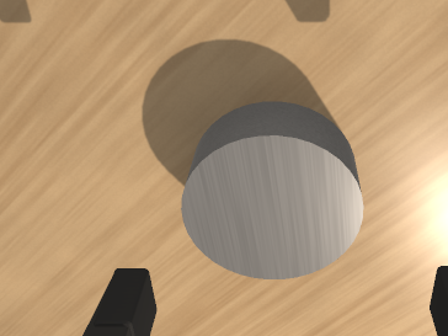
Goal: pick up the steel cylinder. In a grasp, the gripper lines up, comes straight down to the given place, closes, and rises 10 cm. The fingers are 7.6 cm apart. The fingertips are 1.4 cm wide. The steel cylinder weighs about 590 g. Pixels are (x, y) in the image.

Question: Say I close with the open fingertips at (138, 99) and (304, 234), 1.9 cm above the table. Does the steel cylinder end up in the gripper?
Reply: No.
